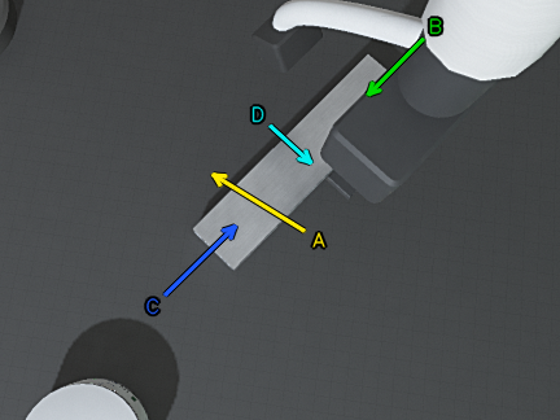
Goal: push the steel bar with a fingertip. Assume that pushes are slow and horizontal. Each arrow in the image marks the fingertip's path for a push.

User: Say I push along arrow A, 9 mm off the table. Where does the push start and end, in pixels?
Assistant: From (303, 230) to (213, 175)

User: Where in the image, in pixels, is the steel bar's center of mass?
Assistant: (302, 160)

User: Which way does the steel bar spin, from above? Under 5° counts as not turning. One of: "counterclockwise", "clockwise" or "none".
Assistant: clockwise
